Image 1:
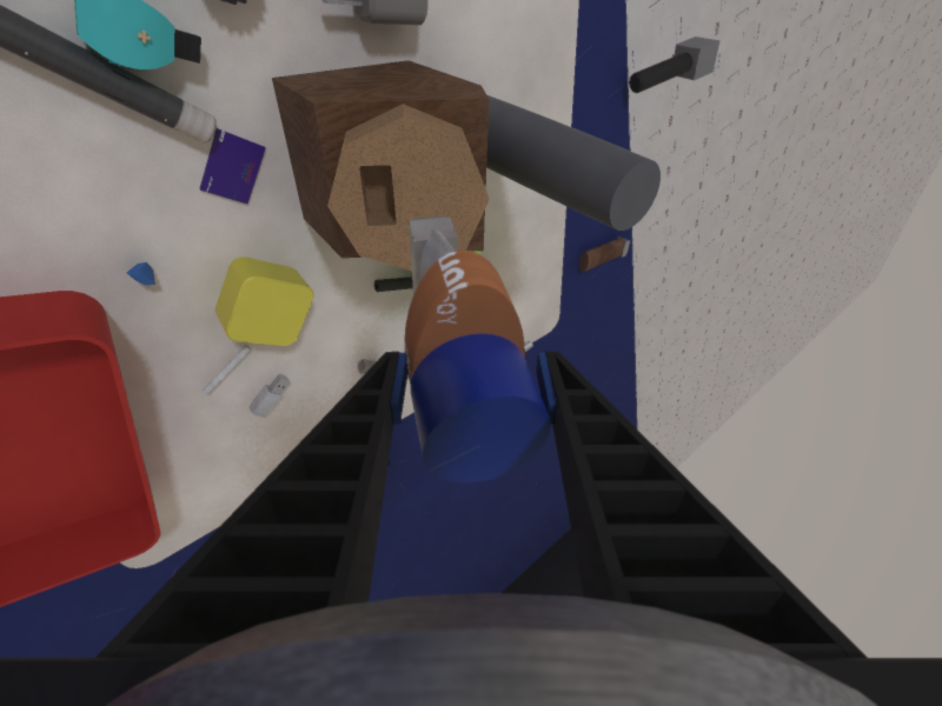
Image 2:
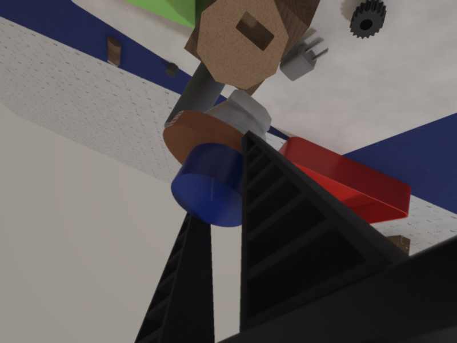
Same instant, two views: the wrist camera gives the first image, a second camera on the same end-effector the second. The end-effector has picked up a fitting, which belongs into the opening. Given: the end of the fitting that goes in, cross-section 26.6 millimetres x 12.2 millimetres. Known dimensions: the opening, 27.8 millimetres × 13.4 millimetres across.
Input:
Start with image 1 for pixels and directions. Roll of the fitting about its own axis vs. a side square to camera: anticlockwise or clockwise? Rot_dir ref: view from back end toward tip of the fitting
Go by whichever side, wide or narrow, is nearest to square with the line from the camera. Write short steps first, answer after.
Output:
Across its tip, its midline runs from (413, 243) to (438, 240)
Square to the camera, that would run from (413, 245) to (438, 238)
So it's rolled about 12° clockwise
So: clockwise

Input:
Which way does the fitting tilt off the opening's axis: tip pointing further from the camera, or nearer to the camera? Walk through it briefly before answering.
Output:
If it were straight, the fitting would be seen about 29° from end-on
It's seen about 35° from end-on
Its back end leans 35 - 29 = 6° further from the camera, so its tip points nearer to the camera
So: nearer

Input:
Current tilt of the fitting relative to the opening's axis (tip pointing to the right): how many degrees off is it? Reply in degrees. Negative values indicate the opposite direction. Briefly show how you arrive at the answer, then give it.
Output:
Tip at (426, 241)
50 mm back along its center line: (460, 355)
If it were straight, that would be at (437, 344)
The difference has a component of 24.7 px to the right
At about 4.11 px/mm, that's 24.7 / 4.11 = 6.0 mm
Its back end leans asin(6.0 / 50) = 7° that way, so its tip points to the left
So: -7

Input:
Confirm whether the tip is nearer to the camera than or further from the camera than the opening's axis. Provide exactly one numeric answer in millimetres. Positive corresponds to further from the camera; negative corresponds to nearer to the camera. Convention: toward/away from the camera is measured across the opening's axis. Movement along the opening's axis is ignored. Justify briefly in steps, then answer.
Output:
Tip at (426, 241), opening at (378, 196)
Gap along the axis ≈ 71.1 mm
Pushed straight in, it lands at (417, 160)
Its miss has a component of 36.8 px nearer to the camera
Scale that way ≈ 2.25 px/mm
Offset = 36.8 / 2.25 = 16.4 mm
So: -16.4
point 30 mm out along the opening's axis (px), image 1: (377, 228)
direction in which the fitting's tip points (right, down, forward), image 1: [-0.22, -0.70, 0.68]
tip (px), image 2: (250, 104)
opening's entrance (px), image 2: (255, 32)
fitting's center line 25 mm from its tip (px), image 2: (240, 127)
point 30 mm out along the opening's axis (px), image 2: (253, 42)
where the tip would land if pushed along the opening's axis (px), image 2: (255, 64)

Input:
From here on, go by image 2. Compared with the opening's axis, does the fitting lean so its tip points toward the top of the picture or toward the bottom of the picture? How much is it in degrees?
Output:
2° up
